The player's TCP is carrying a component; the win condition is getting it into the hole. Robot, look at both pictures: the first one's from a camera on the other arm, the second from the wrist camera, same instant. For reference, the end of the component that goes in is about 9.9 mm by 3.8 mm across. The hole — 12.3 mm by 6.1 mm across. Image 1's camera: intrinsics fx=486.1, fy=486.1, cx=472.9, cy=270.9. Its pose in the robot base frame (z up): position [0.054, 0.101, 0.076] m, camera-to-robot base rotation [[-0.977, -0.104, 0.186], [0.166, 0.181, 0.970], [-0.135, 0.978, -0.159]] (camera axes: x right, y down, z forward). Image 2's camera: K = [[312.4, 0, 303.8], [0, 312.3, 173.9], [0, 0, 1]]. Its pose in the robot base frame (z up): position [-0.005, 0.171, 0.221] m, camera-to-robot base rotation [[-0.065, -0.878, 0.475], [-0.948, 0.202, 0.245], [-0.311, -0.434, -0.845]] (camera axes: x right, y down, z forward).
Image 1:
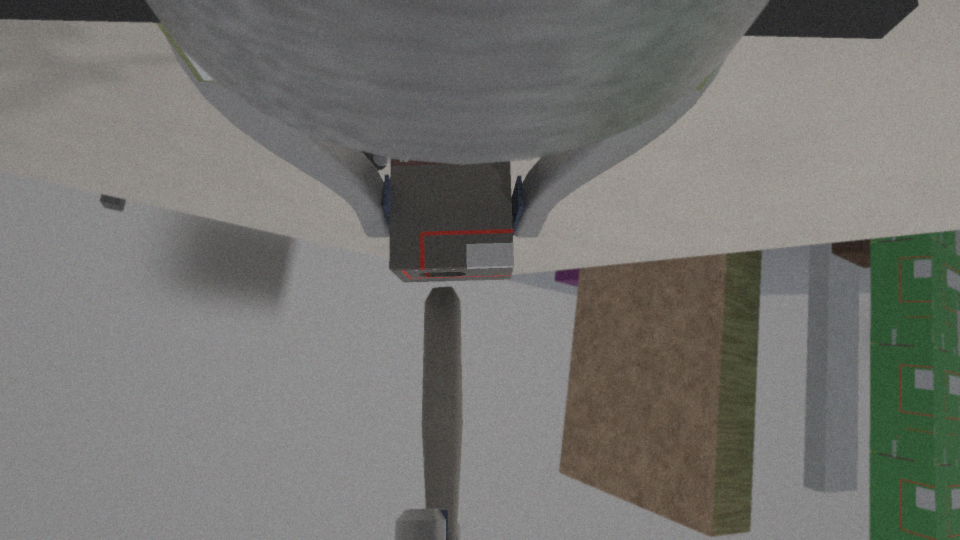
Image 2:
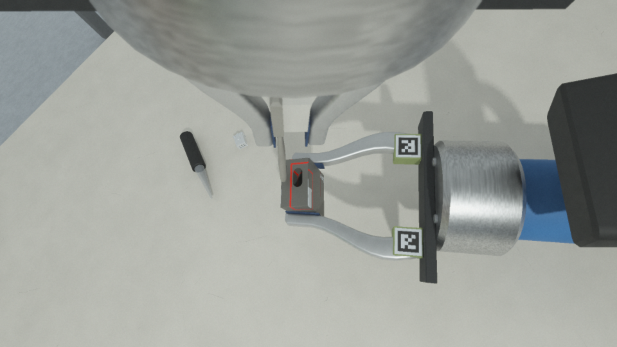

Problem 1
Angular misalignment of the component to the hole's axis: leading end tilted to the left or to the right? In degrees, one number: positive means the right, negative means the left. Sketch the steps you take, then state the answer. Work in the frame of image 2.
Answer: Leading end at (283, 175)
50 mm back along its center line: (280, 146)
If it were straight, that would be at (246, 145)
The difference has a component of 32.6 px to the right
At about 1.96 px/mm, that's 32.6 / 1.96 = 16.6 mm
Its tail end leans asin(16.6 / 50) = 19° that way, so its leading end points to the left
=> -19
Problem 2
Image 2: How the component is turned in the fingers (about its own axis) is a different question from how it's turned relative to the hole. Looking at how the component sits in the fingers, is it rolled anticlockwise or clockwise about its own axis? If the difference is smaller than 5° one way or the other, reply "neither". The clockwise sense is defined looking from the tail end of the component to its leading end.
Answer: neither
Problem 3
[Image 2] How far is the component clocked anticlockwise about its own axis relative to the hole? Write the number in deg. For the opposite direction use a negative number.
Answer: 3
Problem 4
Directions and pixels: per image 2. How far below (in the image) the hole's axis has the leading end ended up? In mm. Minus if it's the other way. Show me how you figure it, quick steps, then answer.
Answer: Leading end at (283, 175), hole at (297, 177)
Gap along the axis ≈ 2.5 mm
Pushed straight in, it lands at (284, 177)
Its miss has a component of 1.5 px toward the top of the picture
Scale that way ≈ 1.53 px/mm
Offset = 1.5 / 1.53 = 1.0 mm
=> -1.0
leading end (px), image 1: (442, 288)
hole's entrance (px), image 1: (442, 274)
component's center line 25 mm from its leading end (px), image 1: (442, 376)
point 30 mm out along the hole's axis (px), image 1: (443, 392)
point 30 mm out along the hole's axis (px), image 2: (279, 161)
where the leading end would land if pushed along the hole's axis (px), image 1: (442, 280)
